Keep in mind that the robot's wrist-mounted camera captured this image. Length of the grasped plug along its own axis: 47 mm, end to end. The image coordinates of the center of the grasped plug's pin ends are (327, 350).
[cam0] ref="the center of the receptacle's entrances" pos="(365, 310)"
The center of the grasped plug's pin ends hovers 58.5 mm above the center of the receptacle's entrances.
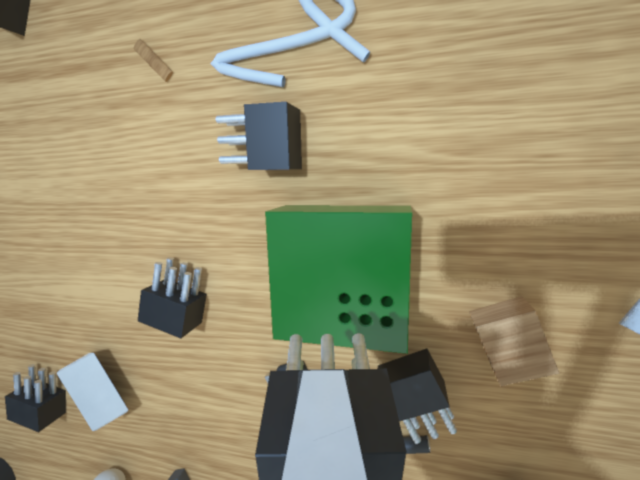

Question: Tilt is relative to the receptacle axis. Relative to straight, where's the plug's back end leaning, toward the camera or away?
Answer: It's leaning away from the camera.
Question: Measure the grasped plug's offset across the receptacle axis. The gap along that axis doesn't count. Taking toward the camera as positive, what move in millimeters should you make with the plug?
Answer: -6 mm
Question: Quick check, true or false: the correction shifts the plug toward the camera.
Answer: False
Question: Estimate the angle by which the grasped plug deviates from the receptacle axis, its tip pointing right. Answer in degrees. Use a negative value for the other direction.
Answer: -17
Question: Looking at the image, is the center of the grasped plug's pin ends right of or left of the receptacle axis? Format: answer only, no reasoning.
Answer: left
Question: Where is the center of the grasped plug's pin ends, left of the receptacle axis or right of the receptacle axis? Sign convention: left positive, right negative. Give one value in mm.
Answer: 11
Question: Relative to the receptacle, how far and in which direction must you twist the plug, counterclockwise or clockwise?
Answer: Twist it 2° counterclockwise.
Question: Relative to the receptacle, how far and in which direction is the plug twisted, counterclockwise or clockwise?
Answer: It's twisted 2° clockwise.
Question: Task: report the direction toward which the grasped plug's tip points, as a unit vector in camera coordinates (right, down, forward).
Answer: [-0.02, -0.41, 0.91]
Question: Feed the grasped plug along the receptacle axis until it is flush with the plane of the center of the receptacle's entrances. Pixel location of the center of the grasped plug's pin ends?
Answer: (350, 294)
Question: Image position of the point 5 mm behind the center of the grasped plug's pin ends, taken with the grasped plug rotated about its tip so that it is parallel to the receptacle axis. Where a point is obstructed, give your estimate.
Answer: (324, 357)
